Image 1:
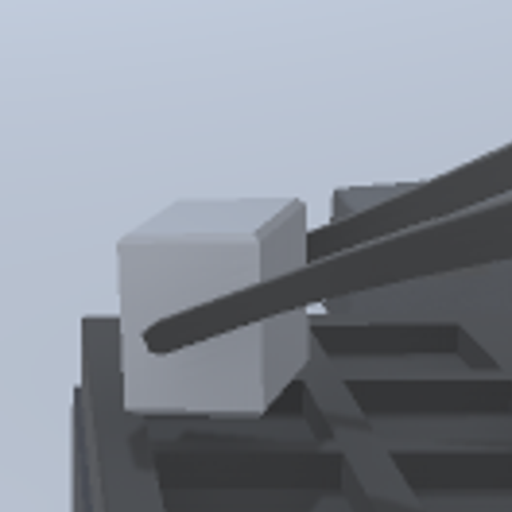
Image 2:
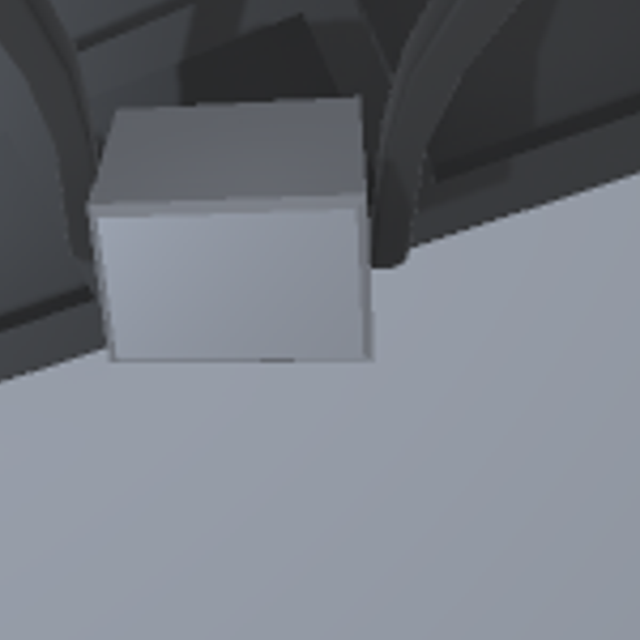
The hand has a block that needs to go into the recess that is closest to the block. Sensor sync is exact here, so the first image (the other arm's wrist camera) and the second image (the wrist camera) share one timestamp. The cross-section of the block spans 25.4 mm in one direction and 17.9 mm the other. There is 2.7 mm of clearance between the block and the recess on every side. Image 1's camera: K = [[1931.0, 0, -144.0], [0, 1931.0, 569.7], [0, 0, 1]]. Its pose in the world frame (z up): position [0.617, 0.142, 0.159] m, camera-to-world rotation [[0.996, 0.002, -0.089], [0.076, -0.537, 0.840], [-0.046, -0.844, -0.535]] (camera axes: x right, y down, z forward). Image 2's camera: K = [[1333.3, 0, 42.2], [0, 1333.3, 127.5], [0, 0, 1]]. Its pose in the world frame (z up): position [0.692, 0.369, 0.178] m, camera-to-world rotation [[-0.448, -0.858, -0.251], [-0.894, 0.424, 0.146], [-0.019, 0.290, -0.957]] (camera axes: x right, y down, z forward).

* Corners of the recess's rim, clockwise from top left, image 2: (47, 115), (302, 11), (387, 199), (135, 285)
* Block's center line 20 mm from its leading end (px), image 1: (214, 240)
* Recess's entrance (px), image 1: (230, 409)
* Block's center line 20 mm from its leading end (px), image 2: (232, 270)
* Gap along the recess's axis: 3.3 mm

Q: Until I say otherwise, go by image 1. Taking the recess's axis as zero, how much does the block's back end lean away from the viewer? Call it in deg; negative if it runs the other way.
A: -1
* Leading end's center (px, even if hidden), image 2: (242, 174)
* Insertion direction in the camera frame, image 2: [0.22, -0.38, 0.90]
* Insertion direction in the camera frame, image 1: [0.03, 0.94, 0.33]
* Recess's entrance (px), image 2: (214, 156)
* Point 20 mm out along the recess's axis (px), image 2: (193, 237)
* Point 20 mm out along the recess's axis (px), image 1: (236, 260)
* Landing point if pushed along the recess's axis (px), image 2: (245, 162)

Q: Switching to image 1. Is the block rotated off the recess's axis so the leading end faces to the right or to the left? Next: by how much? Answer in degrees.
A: Right, 4°

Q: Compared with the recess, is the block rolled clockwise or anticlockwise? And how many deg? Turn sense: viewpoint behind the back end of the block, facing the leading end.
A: Clockwise, 20°
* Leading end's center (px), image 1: (219, 391)
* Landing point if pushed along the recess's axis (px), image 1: (218, 415)

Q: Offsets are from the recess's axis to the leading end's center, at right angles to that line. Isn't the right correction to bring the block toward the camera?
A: No

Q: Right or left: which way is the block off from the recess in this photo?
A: It's off to the left.

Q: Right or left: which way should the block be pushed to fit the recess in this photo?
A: It should be pushed to the right.

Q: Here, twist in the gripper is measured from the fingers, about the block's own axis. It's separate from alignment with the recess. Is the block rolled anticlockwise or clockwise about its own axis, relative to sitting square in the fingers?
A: Anticlockwise

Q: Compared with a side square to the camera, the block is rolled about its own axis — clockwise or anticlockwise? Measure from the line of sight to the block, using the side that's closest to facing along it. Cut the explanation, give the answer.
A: Clockwise

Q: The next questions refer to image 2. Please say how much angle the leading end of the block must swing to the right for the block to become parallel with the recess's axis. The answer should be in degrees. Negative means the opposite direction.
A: 3

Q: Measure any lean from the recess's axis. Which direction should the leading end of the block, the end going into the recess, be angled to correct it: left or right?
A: right

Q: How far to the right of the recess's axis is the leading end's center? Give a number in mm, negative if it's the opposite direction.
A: 3.5
